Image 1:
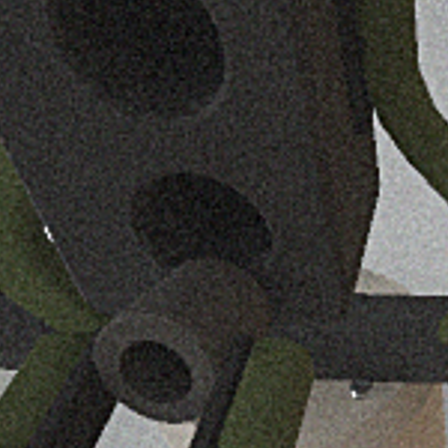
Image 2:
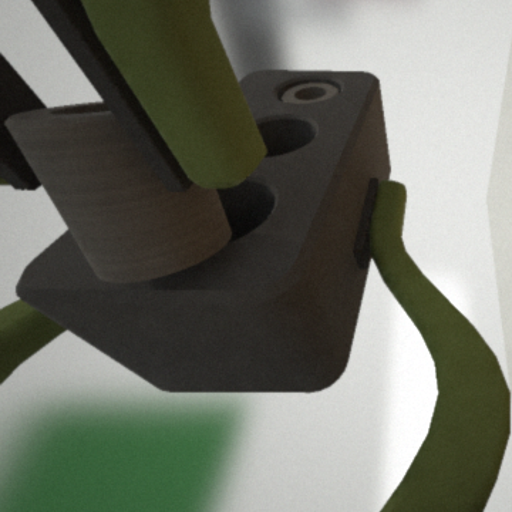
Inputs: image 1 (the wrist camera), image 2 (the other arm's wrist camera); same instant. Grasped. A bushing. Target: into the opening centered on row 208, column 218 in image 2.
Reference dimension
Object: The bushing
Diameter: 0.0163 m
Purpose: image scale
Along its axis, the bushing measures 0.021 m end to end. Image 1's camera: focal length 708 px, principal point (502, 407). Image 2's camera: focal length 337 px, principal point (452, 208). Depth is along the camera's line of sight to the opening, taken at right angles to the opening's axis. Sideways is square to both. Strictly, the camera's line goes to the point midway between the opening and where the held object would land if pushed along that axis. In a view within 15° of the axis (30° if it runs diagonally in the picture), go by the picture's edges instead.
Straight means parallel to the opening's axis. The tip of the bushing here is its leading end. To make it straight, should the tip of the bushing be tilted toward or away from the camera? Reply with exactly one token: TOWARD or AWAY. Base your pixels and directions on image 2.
AWAY

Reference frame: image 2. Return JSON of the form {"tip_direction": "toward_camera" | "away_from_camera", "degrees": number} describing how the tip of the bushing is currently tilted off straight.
{"tip_direction": "toward_camera", "degrees": 13.1}

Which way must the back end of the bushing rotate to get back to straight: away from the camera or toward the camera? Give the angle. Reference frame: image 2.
Toward the camera, 13.1°

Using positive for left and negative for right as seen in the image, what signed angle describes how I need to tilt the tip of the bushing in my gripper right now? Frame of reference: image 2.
-10.4°

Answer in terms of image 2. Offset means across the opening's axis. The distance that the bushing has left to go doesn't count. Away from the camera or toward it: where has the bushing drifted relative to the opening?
Toward it

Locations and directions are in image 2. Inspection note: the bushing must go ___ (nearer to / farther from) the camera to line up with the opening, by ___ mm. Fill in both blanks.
Farther from, 7.7 mm

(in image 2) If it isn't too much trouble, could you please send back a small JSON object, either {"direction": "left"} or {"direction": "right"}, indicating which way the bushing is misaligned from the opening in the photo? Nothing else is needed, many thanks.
{"direction": "left"}

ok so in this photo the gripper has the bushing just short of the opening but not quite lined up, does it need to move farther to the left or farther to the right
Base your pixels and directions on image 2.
farther to the right
